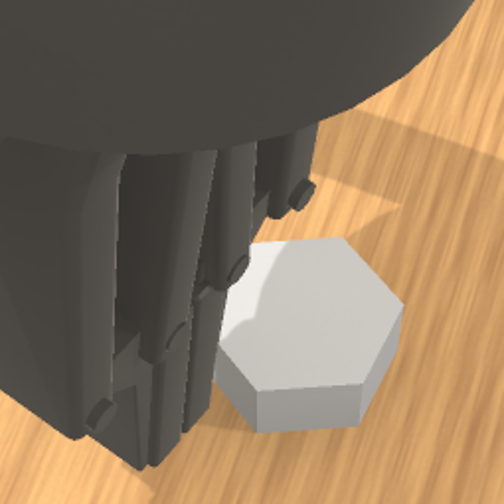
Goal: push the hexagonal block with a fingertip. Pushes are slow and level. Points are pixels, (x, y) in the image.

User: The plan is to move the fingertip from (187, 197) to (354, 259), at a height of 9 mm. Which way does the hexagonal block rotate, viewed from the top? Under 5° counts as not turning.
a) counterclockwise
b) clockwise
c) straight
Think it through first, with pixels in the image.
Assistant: In the image, it goes mostly right.
The center of mass is at (299, 334). Projected to the push's height, it's at (299, 327).
The push's line passes above the center of mass.
Pushing right, above the center of mass, turns it clockwise.
Answer: b
